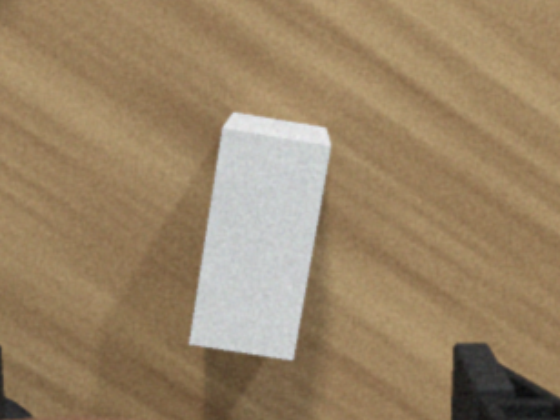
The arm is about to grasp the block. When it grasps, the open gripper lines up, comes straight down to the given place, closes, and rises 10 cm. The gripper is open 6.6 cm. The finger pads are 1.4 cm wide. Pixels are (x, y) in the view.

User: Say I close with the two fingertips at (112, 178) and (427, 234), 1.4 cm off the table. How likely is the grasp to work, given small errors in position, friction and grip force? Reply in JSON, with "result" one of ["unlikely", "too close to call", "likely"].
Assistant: {"result": "likely"}
